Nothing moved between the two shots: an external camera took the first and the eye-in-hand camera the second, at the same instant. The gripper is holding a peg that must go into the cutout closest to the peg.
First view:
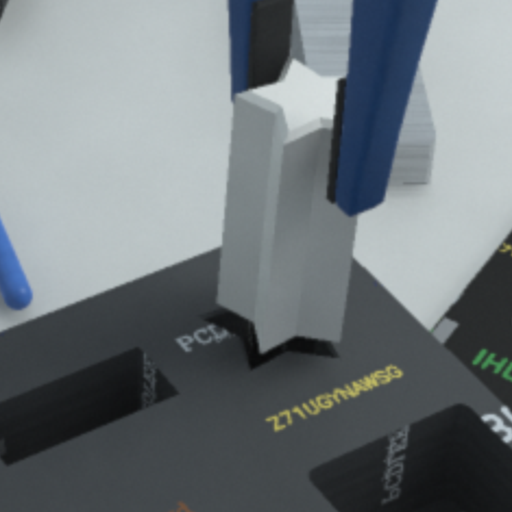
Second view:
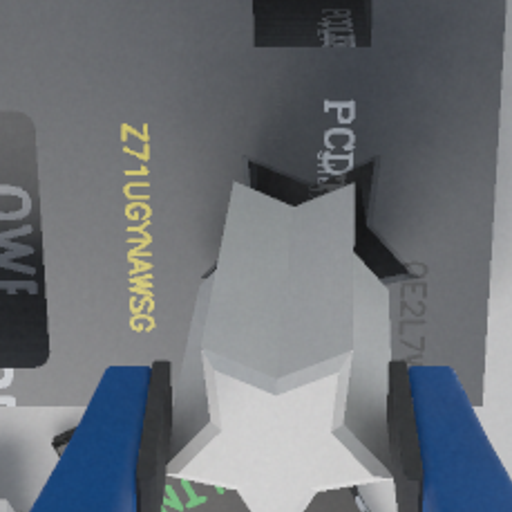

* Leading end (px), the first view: (284, 313)
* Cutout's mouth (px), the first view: (276, 321)
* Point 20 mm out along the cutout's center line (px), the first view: (283, 234)
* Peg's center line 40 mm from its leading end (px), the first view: (305, 135)
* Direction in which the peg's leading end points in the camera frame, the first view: [-0.08, 0.71, 0.70]
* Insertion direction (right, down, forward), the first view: [-0.05, 0.73, 0.68]
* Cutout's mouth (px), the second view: (310, 244)
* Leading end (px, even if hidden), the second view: (294, 256)
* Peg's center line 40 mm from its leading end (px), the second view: (279, 408)
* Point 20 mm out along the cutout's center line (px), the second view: (313, 310)
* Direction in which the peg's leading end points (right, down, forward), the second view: [0.04, -0.45, 0.89]
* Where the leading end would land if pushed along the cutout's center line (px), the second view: (293, 245)
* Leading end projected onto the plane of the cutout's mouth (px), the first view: (283, 328)

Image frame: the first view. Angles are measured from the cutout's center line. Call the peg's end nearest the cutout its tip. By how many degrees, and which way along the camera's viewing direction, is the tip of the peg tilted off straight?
2° away from the camera

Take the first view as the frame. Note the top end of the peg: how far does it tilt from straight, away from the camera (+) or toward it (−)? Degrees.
-2°

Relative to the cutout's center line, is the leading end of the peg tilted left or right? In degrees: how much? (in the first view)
Left, 1 deg

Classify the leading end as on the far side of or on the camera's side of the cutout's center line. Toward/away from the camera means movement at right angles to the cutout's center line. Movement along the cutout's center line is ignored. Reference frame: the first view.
Camera's side

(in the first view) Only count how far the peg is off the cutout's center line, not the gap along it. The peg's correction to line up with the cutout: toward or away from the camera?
Away

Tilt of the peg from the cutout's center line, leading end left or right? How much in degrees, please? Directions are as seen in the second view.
Right, 2 deg
